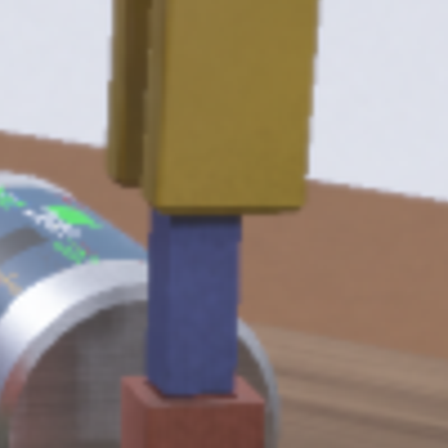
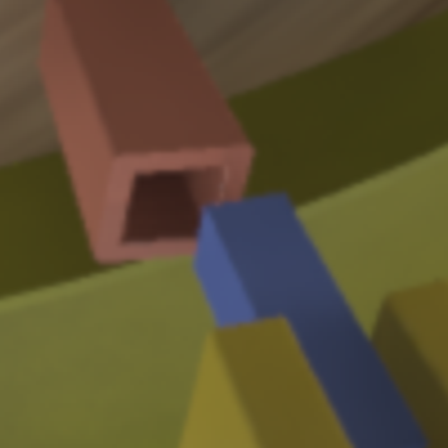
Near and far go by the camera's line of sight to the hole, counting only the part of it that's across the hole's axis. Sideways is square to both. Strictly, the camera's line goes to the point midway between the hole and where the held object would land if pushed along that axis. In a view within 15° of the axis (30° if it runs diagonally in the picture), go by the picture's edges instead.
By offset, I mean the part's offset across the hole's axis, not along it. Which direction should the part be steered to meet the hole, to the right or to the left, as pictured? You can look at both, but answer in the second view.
It should be steered to the left.
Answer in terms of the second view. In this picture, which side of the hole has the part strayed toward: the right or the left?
It has strayed toward the right.
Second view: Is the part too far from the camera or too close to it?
Too far from the camera, by 5.4 mm.
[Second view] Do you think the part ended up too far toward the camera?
No
